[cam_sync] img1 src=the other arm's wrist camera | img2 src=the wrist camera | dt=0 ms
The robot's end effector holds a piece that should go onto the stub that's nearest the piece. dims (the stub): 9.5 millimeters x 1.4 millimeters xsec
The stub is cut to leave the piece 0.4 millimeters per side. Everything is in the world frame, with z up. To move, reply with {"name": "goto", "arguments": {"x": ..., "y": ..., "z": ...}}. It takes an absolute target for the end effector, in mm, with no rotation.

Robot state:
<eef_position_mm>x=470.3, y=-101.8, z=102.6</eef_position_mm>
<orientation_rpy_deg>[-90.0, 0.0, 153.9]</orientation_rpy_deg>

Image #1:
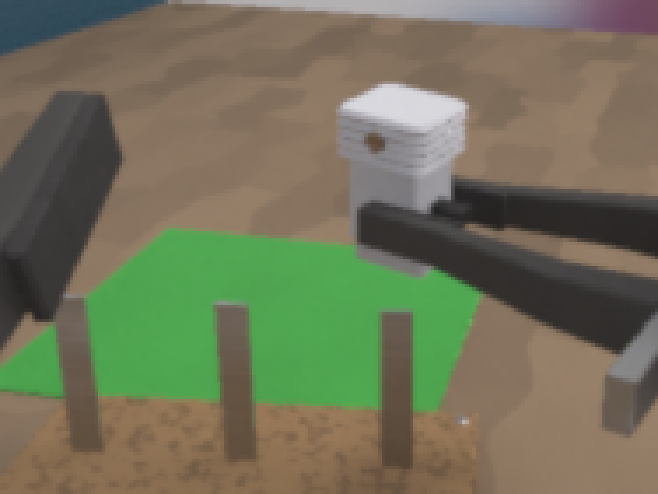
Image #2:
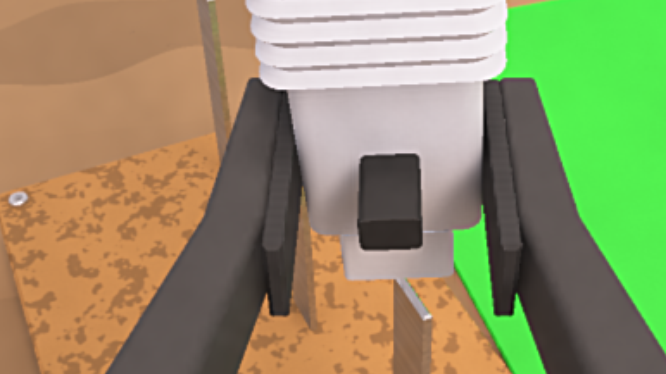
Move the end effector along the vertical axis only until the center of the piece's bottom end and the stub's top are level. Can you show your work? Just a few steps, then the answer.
Now at x=470.3, y=-101.8, z=102.6
Move by x=0.0, y=0.0, z=-17.5
x: 470.3 + 0.0 = 470.3
y: -101.8 + 0.0 = -101.8
z: 102.6 - 17.5 = 85.1
Answer: {"name": "goto", "arguments": {"x": 470.3, "y": -101.8, "z": 85.1}}

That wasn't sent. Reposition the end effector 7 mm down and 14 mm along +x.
{"name": "goto", "arguments": {"x": 484.3, "y": -101.8, "z": 95.6}}
